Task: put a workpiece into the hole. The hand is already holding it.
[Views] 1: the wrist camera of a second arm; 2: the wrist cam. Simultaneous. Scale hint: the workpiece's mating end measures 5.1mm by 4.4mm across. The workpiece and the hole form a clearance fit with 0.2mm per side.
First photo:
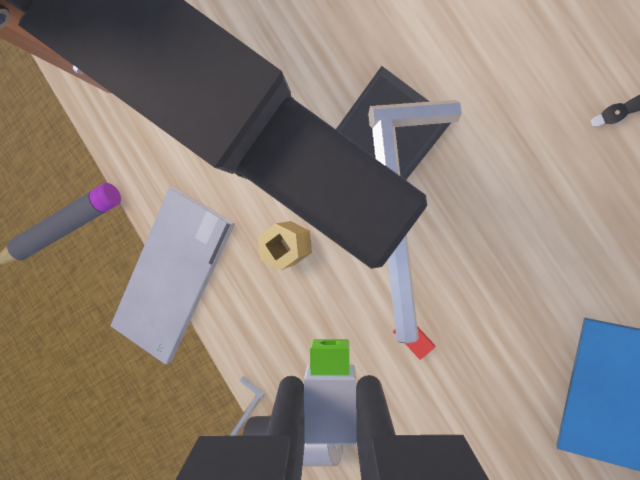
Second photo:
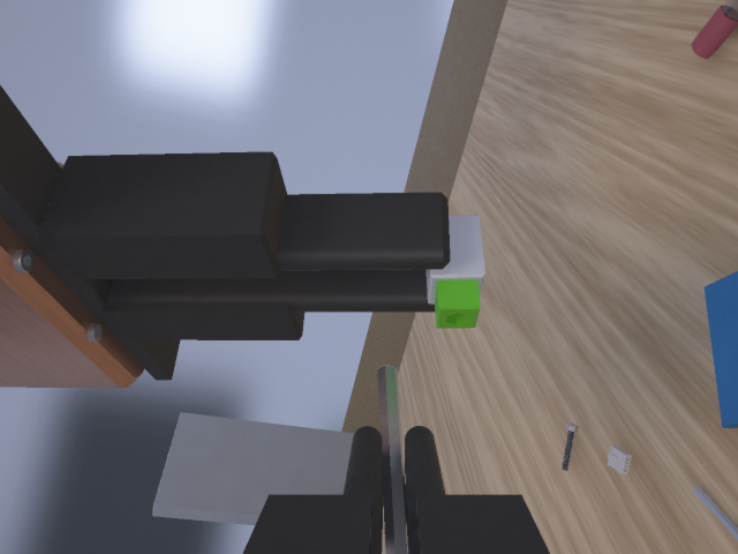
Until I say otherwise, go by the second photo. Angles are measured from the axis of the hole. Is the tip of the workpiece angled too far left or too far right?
Too far left
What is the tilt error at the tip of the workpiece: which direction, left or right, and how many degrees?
Left, 3°
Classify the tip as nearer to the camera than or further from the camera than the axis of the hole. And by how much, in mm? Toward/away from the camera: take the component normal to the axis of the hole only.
Further, 17.0 mm
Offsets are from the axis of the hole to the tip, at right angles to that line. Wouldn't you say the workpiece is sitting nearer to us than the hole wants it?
No
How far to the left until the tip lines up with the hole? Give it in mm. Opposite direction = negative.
-16.6
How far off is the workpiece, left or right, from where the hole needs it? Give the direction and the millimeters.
16.6 mm left
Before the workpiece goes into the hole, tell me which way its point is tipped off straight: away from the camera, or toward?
Away
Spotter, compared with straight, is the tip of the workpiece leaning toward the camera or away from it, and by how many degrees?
Away from the camera, 6°
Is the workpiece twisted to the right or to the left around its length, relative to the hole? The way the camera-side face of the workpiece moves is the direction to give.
Left
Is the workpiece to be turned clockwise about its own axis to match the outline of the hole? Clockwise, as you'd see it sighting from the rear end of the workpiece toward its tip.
Yes
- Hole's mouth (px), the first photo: (330, 342)
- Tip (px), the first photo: (408, 341)
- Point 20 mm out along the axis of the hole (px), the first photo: (329, 264)
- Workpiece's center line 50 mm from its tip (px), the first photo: (382, 118)
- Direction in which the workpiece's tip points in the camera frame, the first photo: [0.11, 0.99, 0.00]
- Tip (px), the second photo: (387, 369)
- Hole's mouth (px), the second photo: (457, 319)
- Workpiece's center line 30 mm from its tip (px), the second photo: (394, 494)
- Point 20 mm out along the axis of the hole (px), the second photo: (464, 406)
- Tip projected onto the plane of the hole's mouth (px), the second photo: (387, 353)
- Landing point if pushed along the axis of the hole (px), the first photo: (408, 359)
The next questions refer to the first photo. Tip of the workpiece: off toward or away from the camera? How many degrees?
Toward, 2°
